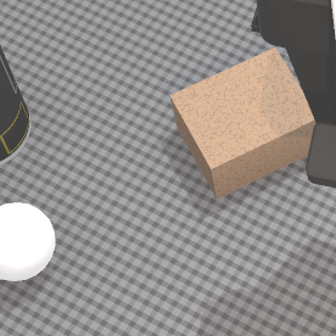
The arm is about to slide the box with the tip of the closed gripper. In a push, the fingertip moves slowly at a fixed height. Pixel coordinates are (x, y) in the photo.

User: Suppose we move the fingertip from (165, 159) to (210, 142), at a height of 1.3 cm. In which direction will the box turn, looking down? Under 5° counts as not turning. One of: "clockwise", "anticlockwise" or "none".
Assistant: none
